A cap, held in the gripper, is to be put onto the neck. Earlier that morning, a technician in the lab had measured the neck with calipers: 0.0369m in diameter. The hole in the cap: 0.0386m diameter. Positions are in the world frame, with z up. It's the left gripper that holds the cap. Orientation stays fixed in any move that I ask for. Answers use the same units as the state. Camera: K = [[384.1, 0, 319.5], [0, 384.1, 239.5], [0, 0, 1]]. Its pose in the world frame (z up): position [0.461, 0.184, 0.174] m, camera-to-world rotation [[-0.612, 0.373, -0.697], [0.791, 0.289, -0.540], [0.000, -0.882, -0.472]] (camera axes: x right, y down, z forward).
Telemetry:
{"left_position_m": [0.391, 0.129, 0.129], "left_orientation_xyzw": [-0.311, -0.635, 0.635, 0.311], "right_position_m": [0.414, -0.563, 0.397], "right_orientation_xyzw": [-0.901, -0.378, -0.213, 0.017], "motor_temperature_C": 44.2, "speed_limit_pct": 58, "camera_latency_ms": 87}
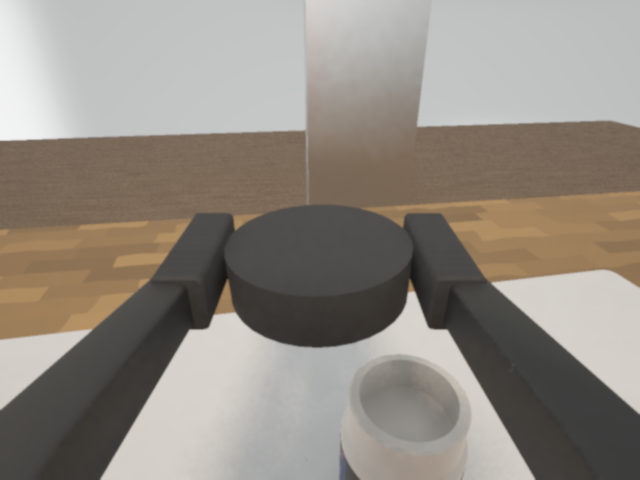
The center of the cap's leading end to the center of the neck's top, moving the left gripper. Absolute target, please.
[0.373, 0.149, 0.086]
